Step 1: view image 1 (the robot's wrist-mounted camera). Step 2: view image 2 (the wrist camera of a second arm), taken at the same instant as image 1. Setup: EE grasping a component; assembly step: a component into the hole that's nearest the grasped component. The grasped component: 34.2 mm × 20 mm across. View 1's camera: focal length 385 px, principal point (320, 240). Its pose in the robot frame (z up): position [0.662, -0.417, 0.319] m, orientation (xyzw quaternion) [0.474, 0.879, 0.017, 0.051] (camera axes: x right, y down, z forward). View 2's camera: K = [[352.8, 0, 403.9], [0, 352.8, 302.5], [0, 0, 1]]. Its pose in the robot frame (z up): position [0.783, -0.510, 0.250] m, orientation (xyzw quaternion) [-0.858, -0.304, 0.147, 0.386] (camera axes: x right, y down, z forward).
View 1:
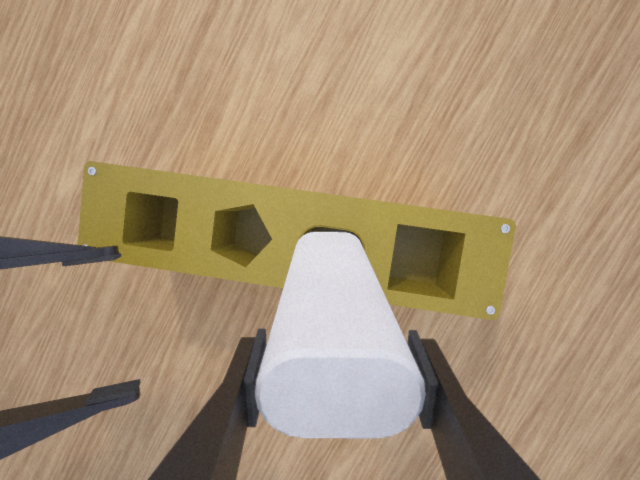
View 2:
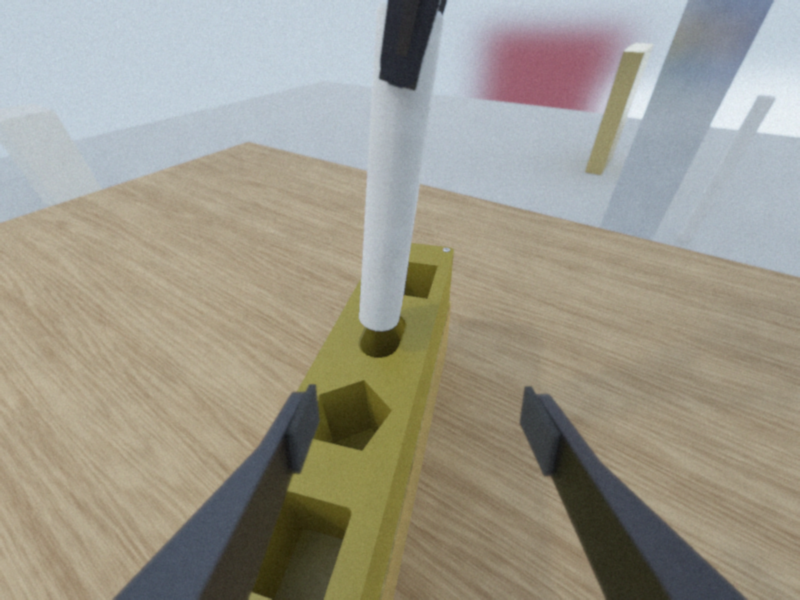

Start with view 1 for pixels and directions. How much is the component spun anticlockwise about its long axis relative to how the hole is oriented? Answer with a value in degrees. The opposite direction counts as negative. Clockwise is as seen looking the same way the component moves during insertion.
7

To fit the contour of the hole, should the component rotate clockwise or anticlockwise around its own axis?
Clockwise

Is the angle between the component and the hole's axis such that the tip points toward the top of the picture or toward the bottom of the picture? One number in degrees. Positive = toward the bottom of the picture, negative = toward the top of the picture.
-8

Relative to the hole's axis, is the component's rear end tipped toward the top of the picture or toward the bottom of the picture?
Down

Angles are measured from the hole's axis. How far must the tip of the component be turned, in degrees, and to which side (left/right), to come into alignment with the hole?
4 degrees, right

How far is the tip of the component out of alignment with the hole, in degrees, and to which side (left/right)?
4 degrees, left

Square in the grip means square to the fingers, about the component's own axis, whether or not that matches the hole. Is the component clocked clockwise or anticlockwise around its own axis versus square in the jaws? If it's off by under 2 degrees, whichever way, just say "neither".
neither

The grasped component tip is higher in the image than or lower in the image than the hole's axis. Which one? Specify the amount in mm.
0.2 mm higher
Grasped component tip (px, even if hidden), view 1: (328, 250)
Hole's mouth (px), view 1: (331, 247)
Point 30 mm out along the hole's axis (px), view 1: (328, 254)
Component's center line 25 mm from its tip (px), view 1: (329, 264)
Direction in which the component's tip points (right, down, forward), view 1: [0.00, -0.21, 0.98]
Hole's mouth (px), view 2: (383, 332)
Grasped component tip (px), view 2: (381, 310)
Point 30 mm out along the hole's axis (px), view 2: (380, 290)
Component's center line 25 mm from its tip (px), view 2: (385, 270)
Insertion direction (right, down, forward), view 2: [0.02, 0.75, 0.66]
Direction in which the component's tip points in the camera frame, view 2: [-0.12, 0.78, 0.61]
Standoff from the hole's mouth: 17.0 mm
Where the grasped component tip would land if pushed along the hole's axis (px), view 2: (383, 332)
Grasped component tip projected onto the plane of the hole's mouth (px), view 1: (330, 247)
